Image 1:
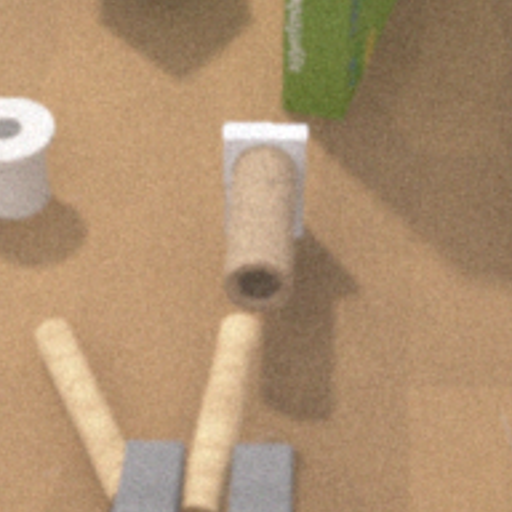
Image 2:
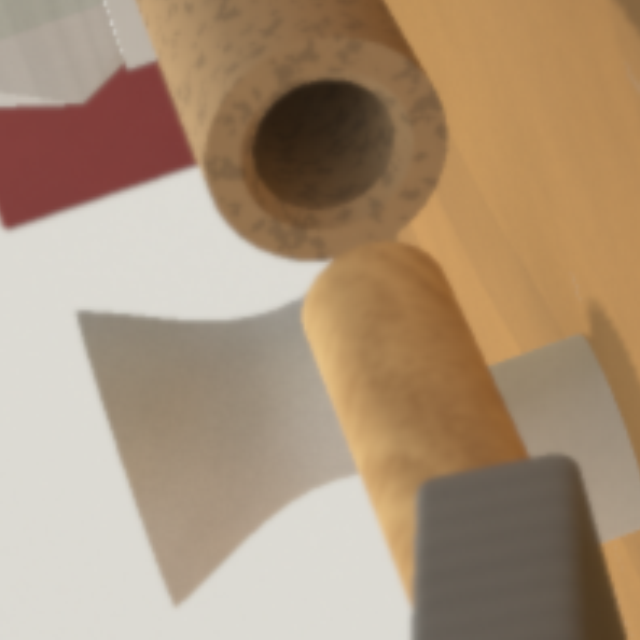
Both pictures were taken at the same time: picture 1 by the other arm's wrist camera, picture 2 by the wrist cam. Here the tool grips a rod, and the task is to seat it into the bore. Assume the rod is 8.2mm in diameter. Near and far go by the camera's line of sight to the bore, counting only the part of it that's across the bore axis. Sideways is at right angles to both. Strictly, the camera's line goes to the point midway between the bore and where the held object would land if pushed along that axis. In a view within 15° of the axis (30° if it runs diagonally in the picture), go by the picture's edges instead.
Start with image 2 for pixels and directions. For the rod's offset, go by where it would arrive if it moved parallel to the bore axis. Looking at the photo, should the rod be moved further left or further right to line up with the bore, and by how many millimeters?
Further right, 1.2 mm

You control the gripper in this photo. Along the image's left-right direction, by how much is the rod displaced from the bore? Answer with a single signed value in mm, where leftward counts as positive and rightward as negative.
+1.2 mm

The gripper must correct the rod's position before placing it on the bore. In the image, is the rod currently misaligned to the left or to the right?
To the left

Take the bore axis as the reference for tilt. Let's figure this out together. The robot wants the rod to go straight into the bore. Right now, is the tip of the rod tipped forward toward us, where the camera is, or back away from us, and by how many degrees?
Forward toward us, 6 degrees.

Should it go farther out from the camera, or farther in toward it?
Farther in toward the camera, 2.8 mm.

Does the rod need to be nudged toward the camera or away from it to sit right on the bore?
Toward it
